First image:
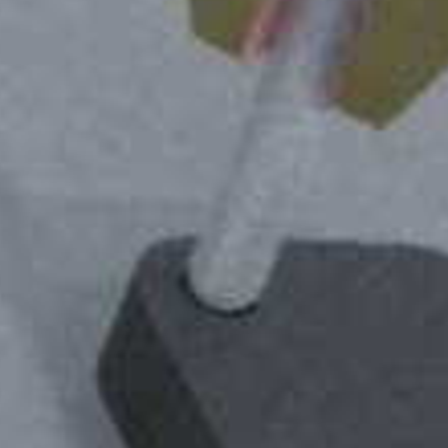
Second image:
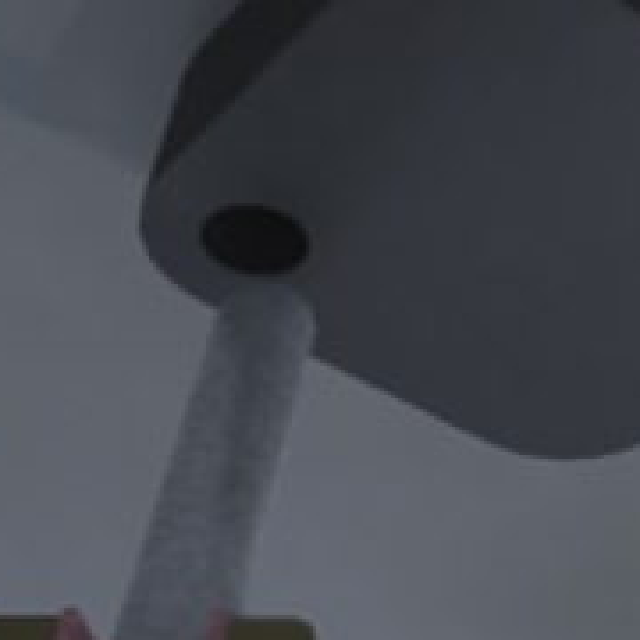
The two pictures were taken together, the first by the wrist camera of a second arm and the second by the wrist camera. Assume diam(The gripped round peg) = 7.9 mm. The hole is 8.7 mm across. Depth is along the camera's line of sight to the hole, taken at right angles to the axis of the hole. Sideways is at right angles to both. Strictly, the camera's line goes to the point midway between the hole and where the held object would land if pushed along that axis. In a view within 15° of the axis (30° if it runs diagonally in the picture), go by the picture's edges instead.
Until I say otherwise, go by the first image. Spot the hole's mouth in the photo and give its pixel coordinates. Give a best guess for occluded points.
(218, 291)
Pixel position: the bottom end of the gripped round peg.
(215, 302)
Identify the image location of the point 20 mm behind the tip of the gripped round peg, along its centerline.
(274, 149)
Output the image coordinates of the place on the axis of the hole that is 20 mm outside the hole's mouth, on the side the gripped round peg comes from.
(281, 147)
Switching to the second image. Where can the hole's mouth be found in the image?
(254, 241)
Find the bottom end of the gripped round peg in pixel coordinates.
(274, 293)
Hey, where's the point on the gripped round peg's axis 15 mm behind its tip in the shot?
(228, 454)
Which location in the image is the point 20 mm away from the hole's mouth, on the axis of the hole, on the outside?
(202, 466)
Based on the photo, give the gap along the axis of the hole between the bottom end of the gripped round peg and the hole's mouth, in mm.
1.7
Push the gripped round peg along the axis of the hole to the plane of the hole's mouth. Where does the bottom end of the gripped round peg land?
(277, 277)
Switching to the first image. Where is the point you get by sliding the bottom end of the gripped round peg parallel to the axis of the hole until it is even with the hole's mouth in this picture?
(210, 313)
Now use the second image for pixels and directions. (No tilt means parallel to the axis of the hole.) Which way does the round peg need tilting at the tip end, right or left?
Left
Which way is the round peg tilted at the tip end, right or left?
Right
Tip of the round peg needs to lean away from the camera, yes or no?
No
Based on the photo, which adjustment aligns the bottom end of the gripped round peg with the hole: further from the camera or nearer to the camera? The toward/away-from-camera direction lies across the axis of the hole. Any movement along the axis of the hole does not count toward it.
Nearer
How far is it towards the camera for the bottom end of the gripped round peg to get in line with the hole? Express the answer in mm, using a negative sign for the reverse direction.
3.9
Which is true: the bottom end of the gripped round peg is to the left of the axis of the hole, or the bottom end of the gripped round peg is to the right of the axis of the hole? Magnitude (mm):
2.4 mm right
